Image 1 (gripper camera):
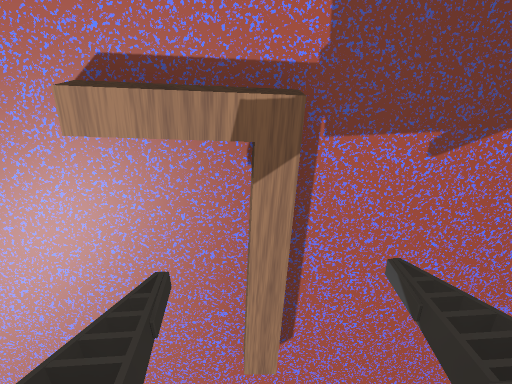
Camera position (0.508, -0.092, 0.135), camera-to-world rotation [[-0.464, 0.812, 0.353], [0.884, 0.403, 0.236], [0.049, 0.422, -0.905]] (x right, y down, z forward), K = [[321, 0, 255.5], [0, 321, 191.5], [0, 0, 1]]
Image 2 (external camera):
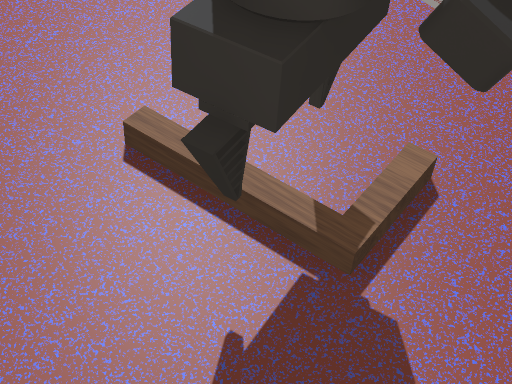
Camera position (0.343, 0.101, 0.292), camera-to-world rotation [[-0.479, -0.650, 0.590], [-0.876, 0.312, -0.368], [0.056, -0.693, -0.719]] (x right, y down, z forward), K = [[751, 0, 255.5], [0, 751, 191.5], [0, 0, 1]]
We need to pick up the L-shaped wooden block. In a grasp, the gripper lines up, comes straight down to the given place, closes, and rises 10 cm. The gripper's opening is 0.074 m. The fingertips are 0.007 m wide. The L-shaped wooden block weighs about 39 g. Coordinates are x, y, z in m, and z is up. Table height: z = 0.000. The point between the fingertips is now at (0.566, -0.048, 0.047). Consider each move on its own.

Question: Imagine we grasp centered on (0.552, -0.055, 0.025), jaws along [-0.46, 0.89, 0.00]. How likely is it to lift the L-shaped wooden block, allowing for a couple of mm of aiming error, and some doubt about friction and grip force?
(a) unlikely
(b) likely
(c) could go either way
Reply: a

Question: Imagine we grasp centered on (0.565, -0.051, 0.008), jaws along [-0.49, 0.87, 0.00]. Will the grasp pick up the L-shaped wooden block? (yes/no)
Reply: yes

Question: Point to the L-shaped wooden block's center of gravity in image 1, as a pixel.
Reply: (238, 214)

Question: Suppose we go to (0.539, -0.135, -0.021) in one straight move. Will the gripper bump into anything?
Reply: Yes.

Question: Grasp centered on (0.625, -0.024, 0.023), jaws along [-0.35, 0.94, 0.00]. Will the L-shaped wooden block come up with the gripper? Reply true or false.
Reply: false

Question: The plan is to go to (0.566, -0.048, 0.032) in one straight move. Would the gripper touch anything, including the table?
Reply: No

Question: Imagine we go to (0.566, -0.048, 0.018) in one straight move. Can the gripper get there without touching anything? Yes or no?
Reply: Yes

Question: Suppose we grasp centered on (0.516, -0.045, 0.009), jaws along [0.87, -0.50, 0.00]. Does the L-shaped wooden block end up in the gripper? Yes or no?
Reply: No

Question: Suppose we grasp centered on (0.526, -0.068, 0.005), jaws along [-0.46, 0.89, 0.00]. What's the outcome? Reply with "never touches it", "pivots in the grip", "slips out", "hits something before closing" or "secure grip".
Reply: hits something before closing
